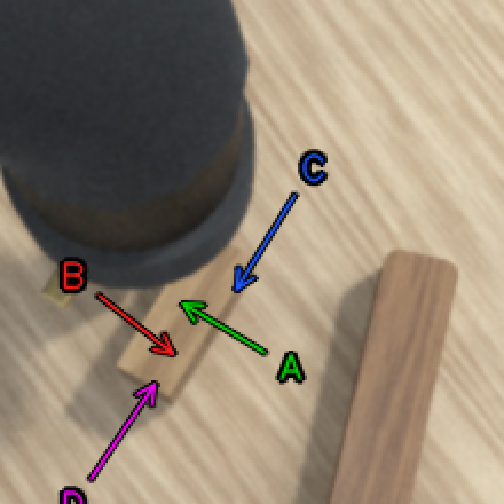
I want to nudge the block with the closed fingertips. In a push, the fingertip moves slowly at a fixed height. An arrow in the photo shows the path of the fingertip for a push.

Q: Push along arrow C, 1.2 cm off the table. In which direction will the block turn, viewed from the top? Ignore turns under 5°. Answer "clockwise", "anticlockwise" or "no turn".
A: clockwise
